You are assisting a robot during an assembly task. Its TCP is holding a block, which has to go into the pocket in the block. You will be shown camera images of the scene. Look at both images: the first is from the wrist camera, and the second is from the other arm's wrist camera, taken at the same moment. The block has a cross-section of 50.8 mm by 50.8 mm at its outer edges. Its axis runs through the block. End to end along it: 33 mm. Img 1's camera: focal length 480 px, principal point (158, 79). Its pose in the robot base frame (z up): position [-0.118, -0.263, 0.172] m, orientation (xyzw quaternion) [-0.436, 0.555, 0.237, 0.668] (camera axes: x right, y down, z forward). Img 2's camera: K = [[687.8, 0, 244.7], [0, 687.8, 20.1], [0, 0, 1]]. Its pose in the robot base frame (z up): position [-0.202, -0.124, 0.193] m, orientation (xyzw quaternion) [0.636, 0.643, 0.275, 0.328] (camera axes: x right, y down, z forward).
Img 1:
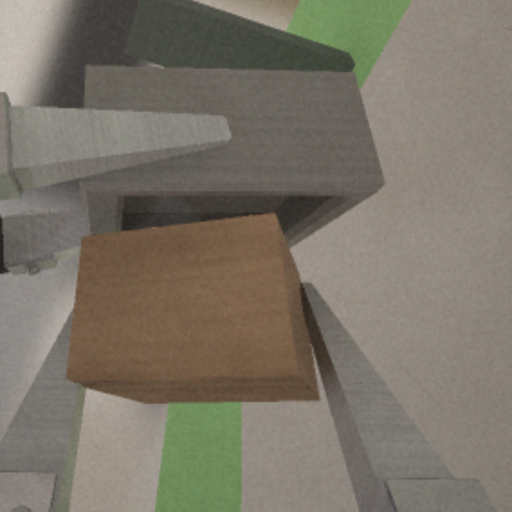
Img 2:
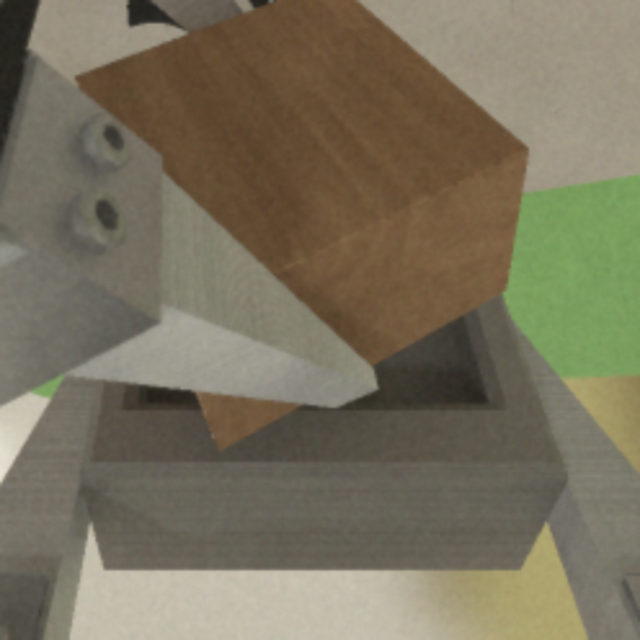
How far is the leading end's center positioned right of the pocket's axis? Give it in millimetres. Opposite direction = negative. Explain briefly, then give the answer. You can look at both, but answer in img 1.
Leading end at (200, 256), pocket at (215, 225)
Gap along the axis ≈ 9.4 mm
Pushed straight in, it lands at (197, 224)
Its miss has a component of 16.9 px left
Scale that way ≈ 3.31 px/mm
Offset = 16.9 / 3.31 = 5.1 mm
Answer: -5.1
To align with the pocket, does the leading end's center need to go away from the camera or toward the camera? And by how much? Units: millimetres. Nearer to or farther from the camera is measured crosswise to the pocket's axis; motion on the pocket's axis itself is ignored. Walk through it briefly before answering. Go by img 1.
Img 1: leading end at (200, 256), pocket at (215, 225)
Img 2: leading end at (293, 242), pocket at (301, 250)
Let g be the gap along the axis, d the offset away from img 1's camera, and s the offset to the right in img 1
s ≈ -5.1 mm
In img 1 it looks 8.3 mm out along the axis: 0.97 g + 0.23 d = 8.3
In img 2 it looks -1.6 mm across the axis (right is positive): 0.95 d - 0.32 s = -1.6
Solving: g = 9.4 mm, d = -3.4 mm
Answer: 3.4 mm away
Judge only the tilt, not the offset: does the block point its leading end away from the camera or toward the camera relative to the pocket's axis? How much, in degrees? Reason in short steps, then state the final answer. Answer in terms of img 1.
If it were straight, the block would be seen about 80° from end-on
It's seen about 72° from end-on
Its rear end leans 80 - 72 = 8° toward the camera, so its leading end points away from the camera
Answer: 8° away
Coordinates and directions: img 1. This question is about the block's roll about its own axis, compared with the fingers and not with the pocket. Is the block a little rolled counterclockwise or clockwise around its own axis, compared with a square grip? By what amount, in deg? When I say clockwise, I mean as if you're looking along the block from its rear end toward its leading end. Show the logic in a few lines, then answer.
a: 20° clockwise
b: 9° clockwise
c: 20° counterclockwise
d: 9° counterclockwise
Across its leading end, its midline runs from (119, 264) to (289, 247)
Square in the fingers, that would run from (112, 255) to (287, 258)
So it's rolled about 20° counterclockwise
Answer: c
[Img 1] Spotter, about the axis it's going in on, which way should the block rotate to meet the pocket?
Clockwise
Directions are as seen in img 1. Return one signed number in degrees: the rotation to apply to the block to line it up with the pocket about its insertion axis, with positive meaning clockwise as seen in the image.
25
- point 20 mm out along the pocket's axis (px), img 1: (221, 297)
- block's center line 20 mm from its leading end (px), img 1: (203, 333)
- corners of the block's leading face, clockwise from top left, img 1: (82, 235), (275, 212), (299, 274), (148, 287)
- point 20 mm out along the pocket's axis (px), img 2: (306, 176)
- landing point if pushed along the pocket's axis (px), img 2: (291, 275)
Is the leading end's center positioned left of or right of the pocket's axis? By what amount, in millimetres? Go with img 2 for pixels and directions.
1.6 mm left
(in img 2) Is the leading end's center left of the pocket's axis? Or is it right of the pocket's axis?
left
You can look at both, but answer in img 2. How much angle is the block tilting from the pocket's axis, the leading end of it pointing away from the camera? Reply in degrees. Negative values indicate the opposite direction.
+4
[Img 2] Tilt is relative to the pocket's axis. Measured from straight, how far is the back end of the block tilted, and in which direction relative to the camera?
4°, toward the camera
